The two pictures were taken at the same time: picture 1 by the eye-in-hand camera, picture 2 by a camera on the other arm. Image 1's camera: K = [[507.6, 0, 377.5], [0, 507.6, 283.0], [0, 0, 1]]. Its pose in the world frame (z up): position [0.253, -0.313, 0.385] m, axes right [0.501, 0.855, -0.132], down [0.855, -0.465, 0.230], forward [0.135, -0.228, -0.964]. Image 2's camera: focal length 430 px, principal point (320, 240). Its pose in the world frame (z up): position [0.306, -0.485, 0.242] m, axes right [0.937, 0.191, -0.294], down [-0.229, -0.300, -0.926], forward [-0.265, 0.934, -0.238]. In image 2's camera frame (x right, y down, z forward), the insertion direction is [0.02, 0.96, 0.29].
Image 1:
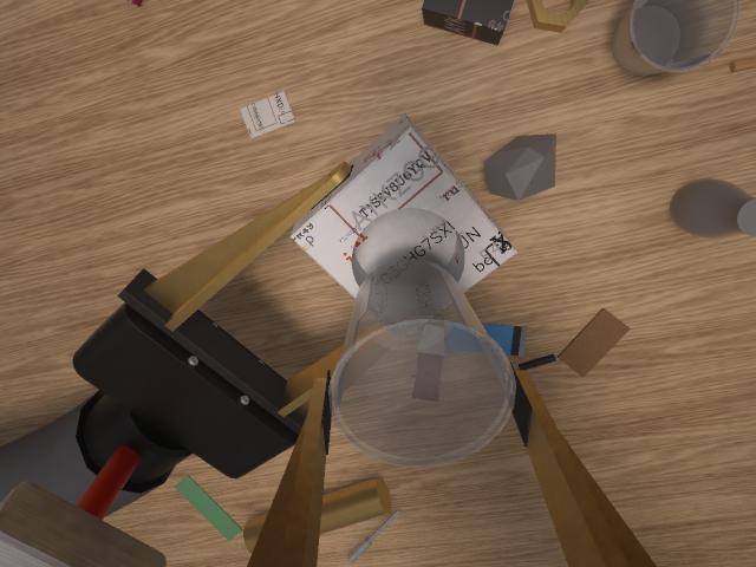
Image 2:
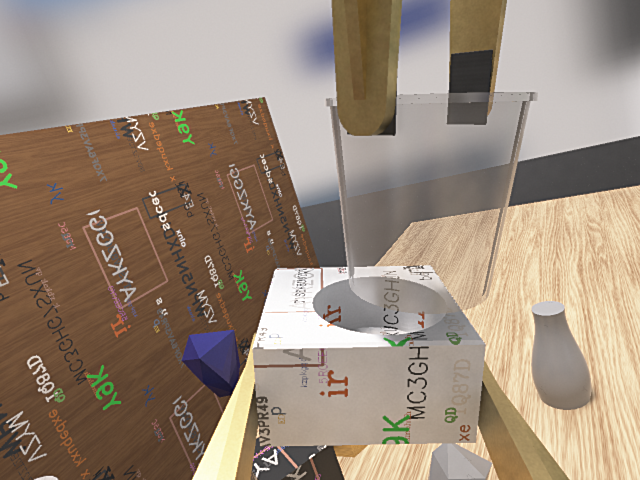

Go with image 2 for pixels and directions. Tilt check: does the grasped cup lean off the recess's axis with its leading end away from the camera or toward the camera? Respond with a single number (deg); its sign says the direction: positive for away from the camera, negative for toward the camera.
0
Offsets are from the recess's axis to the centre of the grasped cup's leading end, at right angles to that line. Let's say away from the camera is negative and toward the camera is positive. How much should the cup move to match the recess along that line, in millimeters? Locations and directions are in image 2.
-8.1 mm
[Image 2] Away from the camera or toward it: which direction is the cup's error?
Toward the camera.
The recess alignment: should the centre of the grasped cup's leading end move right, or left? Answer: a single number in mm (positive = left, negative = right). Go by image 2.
+12.7
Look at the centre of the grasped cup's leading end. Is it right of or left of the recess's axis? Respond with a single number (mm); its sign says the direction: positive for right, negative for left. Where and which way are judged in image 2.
+12.7
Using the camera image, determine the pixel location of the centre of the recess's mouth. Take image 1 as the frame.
(408, 262)
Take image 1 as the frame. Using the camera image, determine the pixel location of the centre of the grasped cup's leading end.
(408, 307)
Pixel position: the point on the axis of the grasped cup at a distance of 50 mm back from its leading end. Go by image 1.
(420, 385)
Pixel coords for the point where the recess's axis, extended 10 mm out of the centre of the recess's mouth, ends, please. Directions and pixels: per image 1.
(410, 272)
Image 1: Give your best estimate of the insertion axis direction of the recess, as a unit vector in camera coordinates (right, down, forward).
[-0.02, -0.45, 0.89]
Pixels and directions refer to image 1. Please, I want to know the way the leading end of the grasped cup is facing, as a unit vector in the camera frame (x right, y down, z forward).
[-0.02, -0.45, 0.89]
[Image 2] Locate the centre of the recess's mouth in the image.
(378, 301)
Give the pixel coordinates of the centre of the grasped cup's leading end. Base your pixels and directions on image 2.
(417, 283)
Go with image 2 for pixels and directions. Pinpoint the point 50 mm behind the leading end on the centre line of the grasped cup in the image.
(424, 122)
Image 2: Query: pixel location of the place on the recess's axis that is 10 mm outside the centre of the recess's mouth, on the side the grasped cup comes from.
(378, 275)
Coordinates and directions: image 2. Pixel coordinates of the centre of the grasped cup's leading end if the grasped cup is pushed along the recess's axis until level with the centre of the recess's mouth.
(415, 314)
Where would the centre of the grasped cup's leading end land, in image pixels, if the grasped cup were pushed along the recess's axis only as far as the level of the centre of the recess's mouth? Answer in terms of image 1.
(406, 294)
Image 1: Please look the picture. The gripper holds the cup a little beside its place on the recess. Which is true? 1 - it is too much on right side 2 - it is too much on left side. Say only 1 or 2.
2
